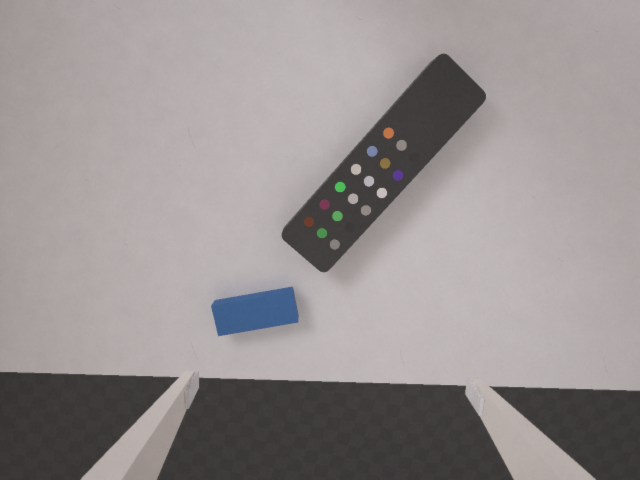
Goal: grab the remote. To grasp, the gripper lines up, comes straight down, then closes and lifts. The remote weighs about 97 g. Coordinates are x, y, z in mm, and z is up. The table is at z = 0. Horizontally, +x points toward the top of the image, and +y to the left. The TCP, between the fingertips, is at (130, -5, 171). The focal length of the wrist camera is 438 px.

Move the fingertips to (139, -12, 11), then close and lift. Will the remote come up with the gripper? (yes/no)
no

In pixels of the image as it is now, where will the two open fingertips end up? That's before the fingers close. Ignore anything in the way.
(265, 255) and (400, 259)

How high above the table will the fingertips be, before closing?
11 mm

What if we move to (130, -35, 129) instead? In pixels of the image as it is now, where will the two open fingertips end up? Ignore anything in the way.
(288, 332) and (499, 338)

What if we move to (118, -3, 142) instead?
(213, 370) and (437, 376)
